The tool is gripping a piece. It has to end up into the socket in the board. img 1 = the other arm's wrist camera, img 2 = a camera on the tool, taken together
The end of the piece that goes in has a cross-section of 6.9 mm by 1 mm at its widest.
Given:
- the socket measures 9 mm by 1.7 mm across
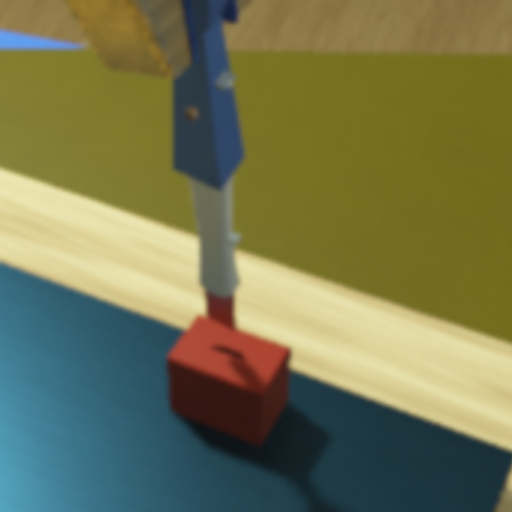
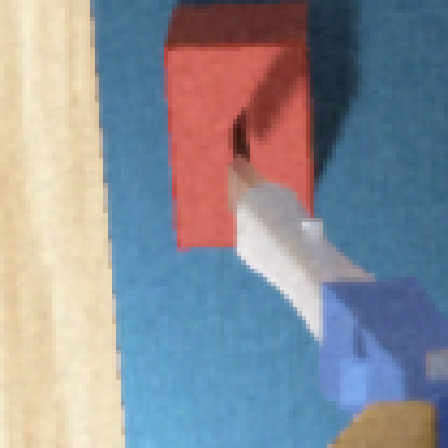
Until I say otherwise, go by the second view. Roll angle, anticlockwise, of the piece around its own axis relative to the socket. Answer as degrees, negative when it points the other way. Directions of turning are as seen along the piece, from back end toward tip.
-5
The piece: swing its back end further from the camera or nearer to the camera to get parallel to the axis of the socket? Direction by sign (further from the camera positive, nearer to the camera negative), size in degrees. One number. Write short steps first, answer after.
Tip at [232, 186]
50 mm back along its center line: [373, 340]
If it were straight, that would be at [206, 399]
The difference has a component of 67.9 px nearer to the camera
At about 12.34 px/mm, that's 67.9 / 12.34 = 5.5 mm
Its back end leans asin(5.5 / 50) = 6° that way, so its tip points further from the camera
=> 6
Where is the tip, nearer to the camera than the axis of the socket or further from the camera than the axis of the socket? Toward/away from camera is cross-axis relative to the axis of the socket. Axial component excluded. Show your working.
The second view: tip at [232, 186], socket at [240, 147]
The first view: tip at [222, 322], socket at [229, 351]
Let g be the gap along the axis, d the offset away from the second view's camera, and s the offset to the right in the second view
s ≈ -0.3 mm
In the second view it looks 3.8 mm out along the axis: 0.3 g + 0.95 d = 3.8
In the first view it looks 5.5 mm out along the axis: 0.68 g + 0.42 d - 0.6 s = 5.5
Solving: g = 6.6 mm, d = 1.9 mm
=> further
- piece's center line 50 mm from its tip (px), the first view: [208, 155]
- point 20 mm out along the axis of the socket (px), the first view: [230, 276]
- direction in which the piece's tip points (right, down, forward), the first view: [0.04, 0.34, 0.94]
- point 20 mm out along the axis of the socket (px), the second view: [232, 214]
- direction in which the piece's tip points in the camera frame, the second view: [-0.29, -0.26, 0.92]
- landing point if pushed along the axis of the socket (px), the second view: [235, 164]
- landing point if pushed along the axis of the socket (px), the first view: [222, 346]
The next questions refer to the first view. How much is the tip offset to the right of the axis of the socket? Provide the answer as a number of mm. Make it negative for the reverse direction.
-1.3
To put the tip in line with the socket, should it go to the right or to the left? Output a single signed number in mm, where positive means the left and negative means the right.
-1.3
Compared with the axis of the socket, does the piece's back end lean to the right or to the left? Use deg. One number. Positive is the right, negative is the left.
-3
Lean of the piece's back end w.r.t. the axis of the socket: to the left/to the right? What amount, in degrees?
left, 3°
